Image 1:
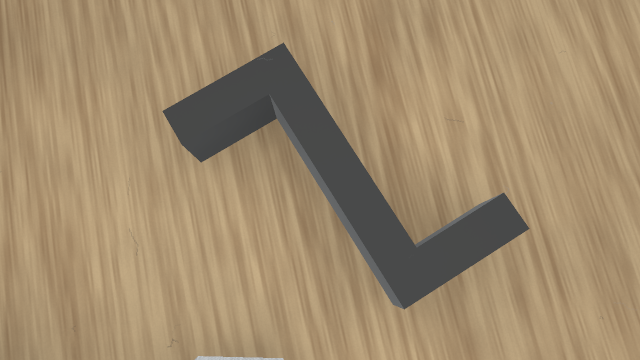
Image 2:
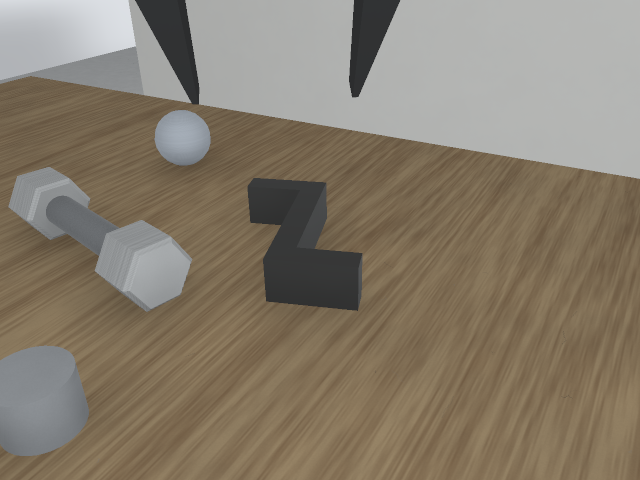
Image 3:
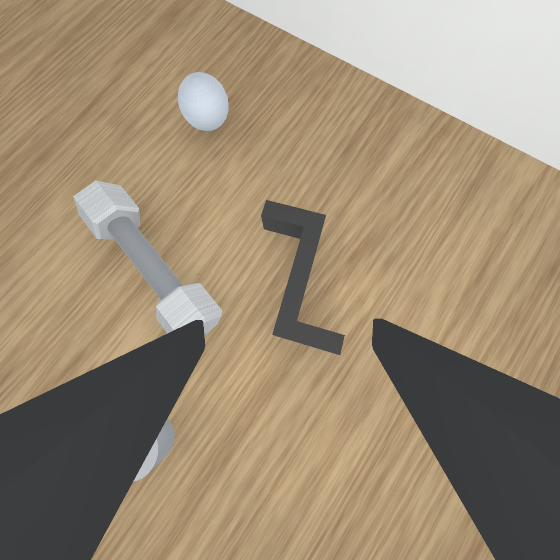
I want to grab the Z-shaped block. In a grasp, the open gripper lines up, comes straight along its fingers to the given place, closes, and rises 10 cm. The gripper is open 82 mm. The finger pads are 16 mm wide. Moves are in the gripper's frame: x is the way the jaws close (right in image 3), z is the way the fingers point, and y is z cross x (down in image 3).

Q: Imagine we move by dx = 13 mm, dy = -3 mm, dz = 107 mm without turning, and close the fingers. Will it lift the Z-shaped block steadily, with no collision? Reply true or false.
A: false

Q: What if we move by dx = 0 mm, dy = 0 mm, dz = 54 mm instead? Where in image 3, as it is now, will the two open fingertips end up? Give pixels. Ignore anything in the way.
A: (227, 302) and (347, 300)

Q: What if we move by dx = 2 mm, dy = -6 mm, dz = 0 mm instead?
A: (207, 321) and (377, 319)
